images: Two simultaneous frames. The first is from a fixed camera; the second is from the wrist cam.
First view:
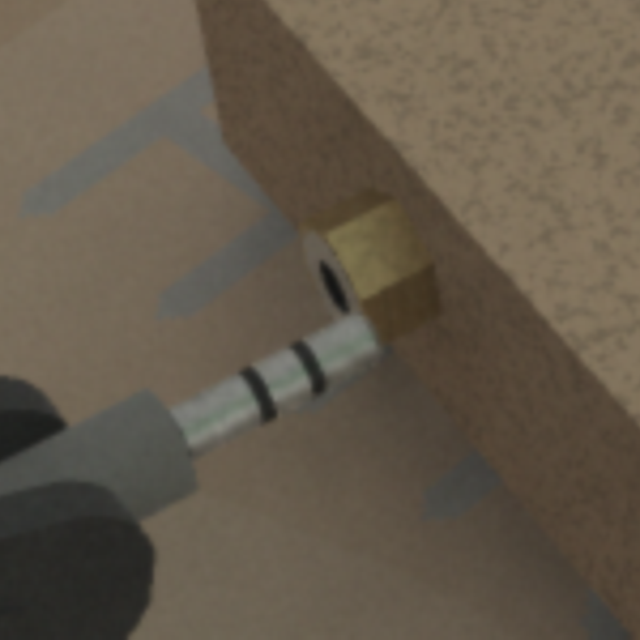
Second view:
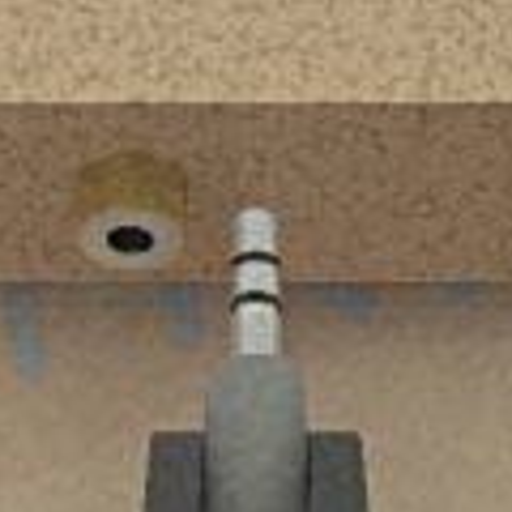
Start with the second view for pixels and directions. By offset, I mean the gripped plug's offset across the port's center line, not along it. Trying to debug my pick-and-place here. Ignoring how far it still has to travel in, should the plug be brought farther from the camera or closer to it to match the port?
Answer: Farther
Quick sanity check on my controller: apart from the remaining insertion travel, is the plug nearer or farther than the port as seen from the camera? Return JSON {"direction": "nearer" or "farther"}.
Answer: {"direction": "nearer"}
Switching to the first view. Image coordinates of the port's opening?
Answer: [334, 287]
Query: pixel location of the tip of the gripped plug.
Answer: [372, 334]
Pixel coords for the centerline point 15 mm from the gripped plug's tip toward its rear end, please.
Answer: [155, 448]
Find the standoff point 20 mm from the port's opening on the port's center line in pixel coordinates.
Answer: [54, 432]
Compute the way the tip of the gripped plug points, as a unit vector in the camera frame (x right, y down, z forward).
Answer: [0.82, -0.37, 0.43]
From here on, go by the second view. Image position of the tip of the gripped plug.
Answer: [255, 218]
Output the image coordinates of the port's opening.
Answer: [130, 239]
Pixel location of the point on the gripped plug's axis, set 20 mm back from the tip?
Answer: [255, 458]
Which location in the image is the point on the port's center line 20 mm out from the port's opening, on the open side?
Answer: [116, 469]
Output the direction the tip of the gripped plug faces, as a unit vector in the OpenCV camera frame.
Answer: [0.00, -0.81, 0.59]
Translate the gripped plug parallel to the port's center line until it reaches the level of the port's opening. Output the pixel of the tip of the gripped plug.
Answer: [255, 197]
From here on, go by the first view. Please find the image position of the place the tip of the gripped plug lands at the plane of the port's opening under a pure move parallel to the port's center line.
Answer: [400, 320]
